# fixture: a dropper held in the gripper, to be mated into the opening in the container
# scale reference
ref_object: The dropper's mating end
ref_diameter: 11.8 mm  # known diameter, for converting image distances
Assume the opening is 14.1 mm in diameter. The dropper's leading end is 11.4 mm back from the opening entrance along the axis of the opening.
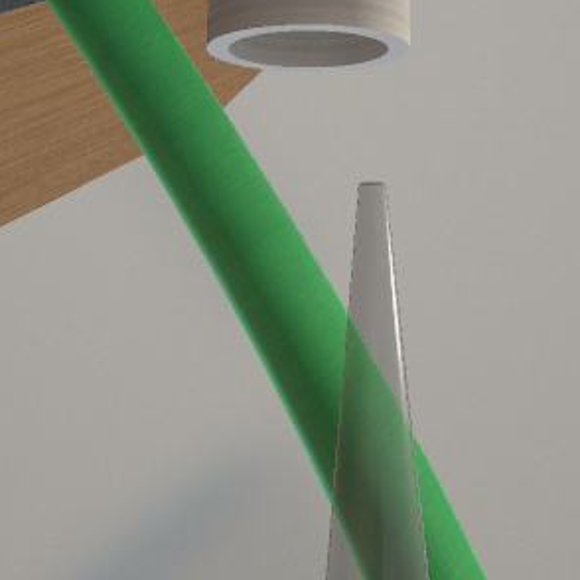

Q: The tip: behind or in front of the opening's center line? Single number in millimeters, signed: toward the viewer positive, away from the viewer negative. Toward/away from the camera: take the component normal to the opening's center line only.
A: -1.9
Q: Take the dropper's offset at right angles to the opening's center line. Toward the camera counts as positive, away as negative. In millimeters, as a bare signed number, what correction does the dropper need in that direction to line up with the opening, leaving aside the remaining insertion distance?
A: 1.9
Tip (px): [372, 183]
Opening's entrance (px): [308, 50]
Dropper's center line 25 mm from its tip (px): [376, 504]
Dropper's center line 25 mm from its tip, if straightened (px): [378, 505]
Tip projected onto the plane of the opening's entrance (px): [370, 55]
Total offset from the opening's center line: 5.8 mm
